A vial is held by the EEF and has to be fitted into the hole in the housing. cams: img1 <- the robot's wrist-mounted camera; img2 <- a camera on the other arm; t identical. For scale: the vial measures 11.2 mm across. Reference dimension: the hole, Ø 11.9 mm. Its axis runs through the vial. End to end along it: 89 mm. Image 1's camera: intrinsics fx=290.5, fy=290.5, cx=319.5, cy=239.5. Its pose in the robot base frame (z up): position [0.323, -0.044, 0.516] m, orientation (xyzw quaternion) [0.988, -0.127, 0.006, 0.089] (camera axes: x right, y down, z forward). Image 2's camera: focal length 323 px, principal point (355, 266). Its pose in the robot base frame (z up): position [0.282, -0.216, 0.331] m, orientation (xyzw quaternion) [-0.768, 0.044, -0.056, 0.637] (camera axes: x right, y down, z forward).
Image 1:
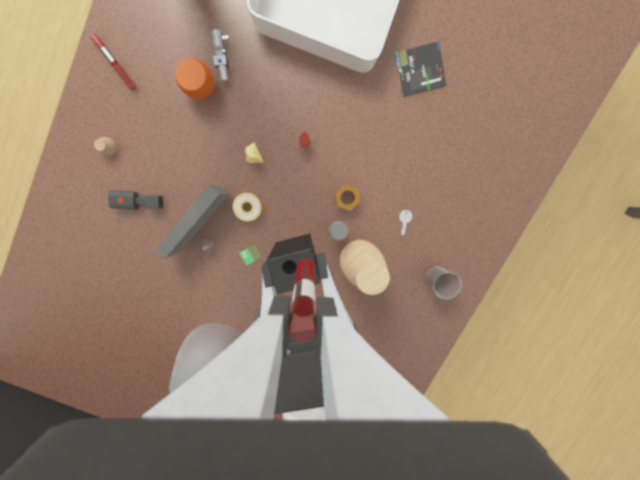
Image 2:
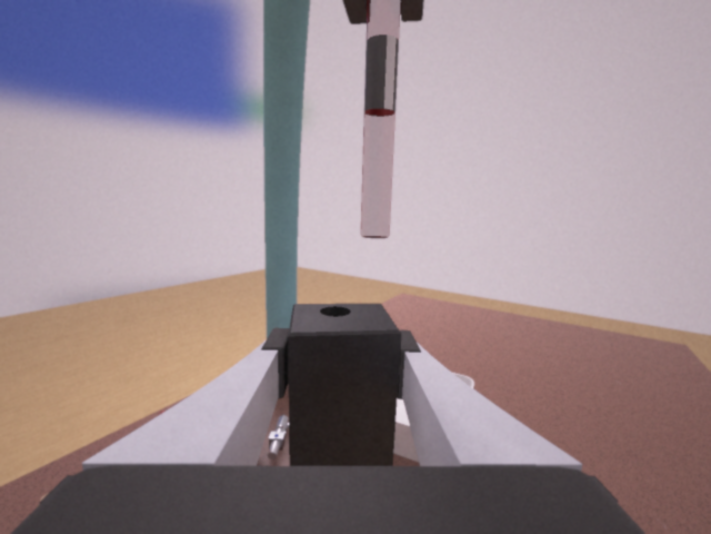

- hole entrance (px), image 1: (289, 267)
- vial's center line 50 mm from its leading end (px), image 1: (304, 293)
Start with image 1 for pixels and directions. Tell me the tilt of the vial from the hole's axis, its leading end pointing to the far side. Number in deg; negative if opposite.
0
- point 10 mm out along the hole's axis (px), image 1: (288, 270)
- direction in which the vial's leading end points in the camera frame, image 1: [-0.03, -0.19, 0.98]
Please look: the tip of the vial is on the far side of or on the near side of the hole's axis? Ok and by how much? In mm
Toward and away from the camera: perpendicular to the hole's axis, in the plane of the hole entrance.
near side, 10.5 mm
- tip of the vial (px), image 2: (374, 237)
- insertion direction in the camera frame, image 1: [-0.04, -0.19, 0.98]
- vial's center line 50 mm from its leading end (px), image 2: (380, 95)
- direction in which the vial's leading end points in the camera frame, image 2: [-0.03, 0.98, 0.20]
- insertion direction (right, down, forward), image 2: [-0.03, 0.98, 0.20]
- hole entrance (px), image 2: (335, 311)
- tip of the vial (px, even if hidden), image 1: (305, 266)
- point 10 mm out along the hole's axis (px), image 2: (335, 285)
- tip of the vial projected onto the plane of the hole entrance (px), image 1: (306, 256)
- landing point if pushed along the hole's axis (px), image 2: (371, 306)
